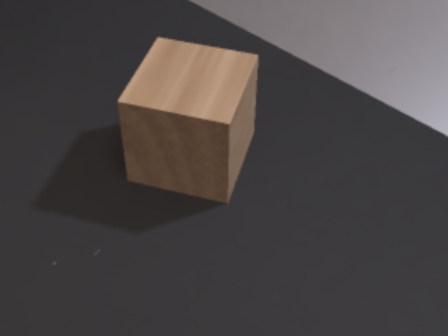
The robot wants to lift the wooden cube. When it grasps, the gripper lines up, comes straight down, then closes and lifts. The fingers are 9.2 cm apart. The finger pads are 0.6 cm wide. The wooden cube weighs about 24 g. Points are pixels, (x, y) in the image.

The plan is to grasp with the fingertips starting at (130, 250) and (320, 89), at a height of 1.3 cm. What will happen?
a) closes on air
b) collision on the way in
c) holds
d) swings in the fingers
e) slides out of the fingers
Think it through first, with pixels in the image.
Way in: clear.
The fingers overlap it by 2.1 cm from their tips.
They meet a corner or a slope.
That's too steep for friction to hold.
Answer: e
